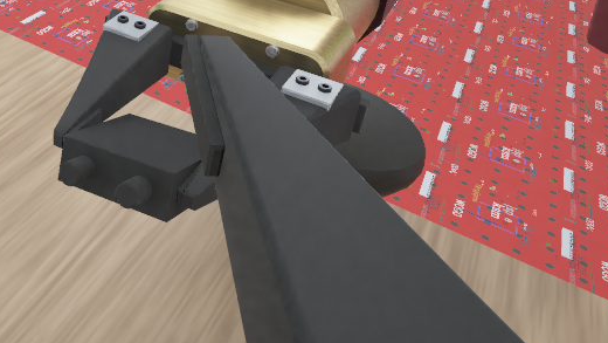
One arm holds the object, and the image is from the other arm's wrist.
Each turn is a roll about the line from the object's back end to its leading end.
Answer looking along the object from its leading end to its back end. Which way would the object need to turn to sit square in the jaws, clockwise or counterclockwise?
Clockwise

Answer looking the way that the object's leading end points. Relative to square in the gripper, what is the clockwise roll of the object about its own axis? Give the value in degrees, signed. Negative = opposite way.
+5.6
